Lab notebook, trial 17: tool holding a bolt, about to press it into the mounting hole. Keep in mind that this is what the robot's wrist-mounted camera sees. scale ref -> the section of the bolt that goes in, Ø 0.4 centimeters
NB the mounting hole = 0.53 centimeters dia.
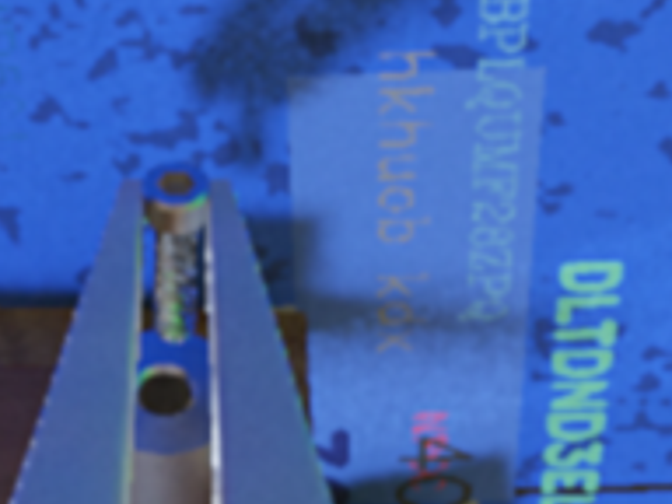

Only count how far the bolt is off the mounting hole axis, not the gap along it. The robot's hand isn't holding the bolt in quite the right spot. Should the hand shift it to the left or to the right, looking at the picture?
It should shift it to the left.

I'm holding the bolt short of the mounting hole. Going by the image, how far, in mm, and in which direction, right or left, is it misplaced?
0.8 mm, right

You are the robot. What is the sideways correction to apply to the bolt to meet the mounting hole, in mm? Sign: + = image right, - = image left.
-0.8 mm

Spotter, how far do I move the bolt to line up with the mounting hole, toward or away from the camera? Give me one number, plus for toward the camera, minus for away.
+3.2 mm

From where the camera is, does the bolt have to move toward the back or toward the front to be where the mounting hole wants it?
front

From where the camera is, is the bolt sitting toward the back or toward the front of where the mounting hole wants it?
back
